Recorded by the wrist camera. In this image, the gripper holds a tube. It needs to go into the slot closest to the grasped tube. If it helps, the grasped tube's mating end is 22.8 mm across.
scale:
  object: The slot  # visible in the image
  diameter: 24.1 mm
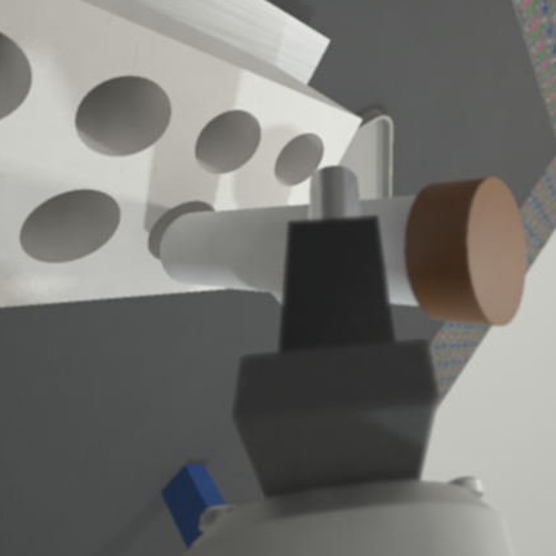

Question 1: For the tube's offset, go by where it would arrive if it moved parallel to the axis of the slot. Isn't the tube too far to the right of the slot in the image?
No

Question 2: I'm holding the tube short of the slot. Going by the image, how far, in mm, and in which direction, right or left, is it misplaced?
1 mm, left

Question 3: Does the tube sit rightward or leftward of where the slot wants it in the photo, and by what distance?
Leftward, 1 mm

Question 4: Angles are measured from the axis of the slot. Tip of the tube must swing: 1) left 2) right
2

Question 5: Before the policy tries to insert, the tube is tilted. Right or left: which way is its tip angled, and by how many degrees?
Left, 23 degrees

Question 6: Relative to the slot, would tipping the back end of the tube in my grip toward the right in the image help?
No

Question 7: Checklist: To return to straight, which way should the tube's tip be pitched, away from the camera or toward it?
The tip should be pitched 26° toward the camera.

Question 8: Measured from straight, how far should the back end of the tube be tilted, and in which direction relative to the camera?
26°, away from the camera
